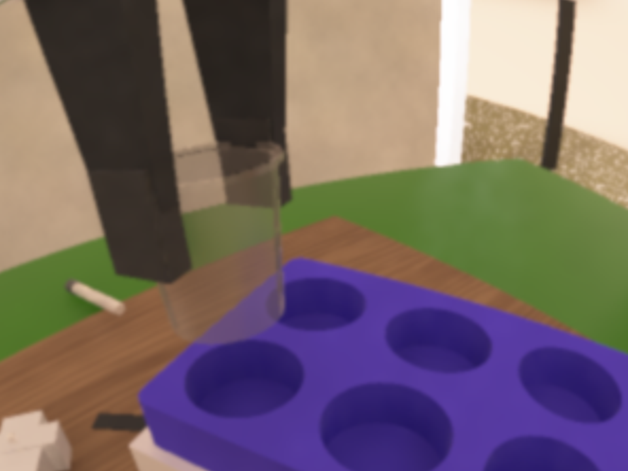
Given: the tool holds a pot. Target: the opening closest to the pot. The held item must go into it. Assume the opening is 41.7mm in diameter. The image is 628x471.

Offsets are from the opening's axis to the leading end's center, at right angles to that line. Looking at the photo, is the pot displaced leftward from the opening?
Yes
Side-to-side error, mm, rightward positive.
-3 mm
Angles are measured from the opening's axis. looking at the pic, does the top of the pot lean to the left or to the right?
left
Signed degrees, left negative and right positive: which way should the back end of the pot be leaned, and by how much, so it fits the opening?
+2°
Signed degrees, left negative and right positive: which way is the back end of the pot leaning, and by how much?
-2°
